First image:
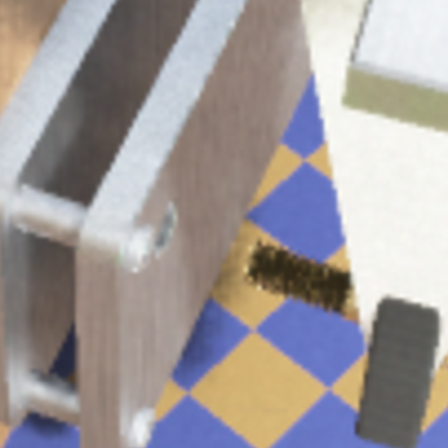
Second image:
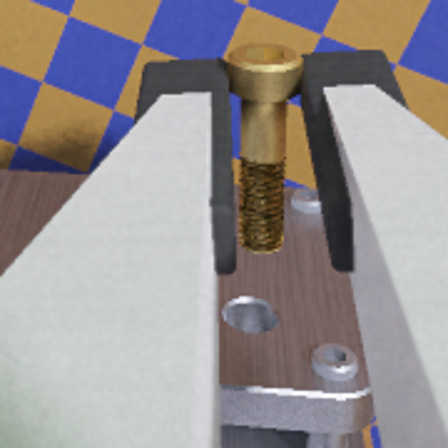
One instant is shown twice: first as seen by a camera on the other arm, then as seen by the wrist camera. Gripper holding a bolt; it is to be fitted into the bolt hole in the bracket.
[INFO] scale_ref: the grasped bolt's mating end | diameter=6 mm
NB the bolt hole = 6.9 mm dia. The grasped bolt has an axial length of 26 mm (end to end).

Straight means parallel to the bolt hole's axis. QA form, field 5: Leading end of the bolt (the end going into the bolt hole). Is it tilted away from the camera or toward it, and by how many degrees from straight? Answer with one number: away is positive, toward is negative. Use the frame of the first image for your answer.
-3°
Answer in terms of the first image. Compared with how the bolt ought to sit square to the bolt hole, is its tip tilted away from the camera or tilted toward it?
Toward it
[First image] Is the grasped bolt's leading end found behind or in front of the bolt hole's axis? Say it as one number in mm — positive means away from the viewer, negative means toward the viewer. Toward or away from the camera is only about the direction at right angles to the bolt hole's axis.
-1
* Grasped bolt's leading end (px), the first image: [250, 261]
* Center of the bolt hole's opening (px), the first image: [167, 228]
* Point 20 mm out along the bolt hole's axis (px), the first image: [320, 281]
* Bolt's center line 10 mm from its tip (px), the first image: [328, 287]
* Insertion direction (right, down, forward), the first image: [-0.92, -0.25, 0.29]
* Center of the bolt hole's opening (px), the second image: [251, 314]
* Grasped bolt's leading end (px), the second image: [260, 243]
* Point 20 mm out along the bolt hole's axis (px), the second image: [258, 181]
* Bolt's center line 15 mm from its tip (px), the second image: [263, 137]
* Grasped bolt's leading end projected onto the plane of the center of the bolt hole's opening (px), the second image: [256, 316]
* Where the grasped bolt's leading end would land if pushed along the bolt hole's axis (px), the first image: [165, 231]
